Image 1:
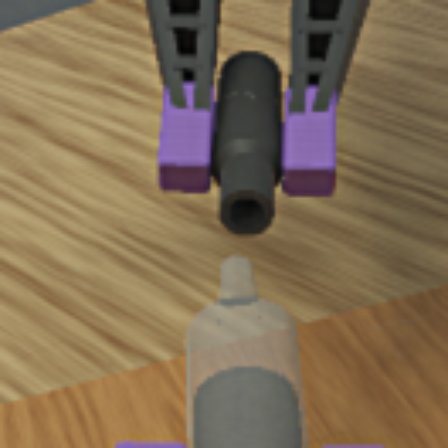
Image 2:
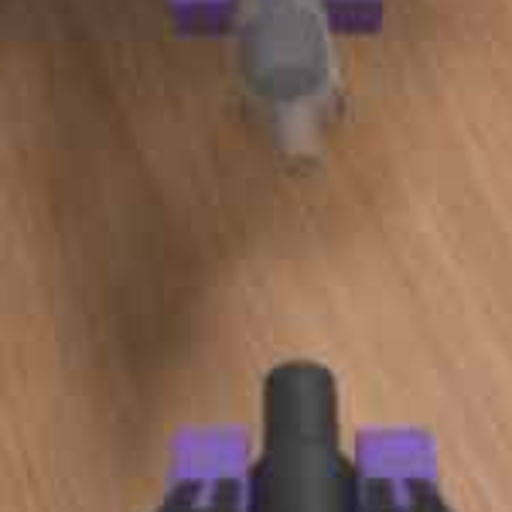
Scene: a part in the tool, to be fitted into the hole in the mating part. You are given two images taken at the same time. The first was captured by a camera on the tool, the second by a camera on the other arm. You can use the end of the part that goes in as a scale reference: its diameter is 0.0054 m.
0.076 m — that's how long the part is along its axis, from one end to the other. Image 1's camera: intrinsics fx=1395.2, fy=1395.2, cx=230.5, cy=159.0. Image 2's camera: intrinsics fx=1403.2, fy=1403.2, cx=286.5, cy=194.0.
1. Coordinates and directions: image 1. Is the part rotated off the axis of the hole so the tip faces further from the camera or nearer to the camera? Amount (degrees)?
nearer, 5 degrees

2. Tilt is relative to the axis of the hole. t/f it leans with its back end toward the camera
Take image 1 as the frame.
false

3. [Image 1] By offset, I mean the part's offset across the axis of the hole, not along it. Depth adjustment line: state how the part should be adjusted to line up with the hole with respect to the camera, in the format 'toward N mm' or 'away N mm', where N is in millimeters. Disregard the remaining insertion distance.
away 9.3 mm

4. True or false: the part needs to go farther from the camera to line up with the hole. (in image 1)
True

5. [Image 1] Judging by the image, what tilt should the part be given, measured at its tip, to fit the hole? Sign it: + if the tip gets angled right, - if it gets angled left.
4°

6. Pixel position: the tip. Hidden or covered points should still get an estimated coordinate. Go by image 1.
(236, 269)

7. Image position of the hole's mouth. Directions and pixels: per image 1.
(246, 213)

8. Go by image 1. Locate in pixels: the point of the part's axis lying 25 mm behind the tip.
(245, 408)

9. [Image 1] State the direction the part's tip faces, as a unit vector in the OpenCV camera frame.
[-0.04, -0.59, 0.81]

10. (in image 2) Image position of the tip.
(301, 166)

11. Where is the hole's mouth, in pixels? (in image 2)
(299, 384)

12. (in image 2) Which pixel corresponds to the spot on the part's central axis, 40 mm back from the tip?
(277, 9)

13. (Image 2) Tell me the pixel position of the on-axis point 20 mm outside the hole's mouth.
(295, 262)

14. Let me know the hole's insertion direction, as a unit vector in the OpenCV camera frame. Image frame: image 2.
[0.02, 0.67, -0.74]

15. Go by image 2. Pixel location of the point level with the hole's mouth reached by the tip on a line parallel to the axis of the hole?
(308, 330)

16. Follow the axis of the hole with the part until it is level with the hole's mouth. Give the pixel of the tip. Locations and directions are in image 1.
(240, 161)

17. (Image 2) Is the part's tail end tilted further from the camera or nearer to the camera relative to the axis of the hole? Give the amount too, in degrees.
further, 5 degrees

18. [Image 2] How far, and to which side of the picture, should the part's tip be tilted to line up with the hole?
4° to the left

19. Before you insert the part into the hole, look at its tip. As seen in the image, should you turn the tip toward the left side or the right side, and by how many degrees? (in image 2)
The left side, 4 degrees

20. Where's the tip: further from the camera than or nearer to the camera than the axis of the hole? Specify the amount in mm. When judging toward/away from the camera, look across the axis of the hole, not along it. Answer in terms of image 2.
nearer, 9.3 mm

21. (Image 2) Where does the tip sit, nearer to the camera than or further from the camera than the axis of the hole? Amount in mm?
nearer, 9.3 mm

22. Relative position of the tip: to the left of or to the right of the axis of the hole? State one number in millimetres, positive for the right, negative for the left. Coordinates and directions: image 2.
1.2

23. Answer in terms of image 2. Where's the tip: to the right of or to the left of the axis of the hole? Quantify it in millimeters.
right, 1.2 mm
